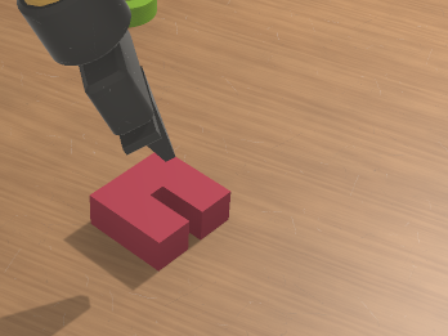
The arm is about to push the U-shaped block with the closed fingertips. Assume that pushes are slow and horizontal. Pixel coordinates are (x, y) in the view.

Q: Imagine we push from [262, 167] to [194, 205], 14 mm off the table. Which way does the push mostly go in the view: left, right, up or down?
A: left

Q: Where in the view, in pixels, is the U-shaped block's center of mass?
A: [158, 206]

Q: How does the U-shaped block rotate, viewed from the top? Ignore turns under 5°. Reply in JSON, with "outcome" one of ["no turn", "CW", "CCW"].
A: {"outcome": "CW"}
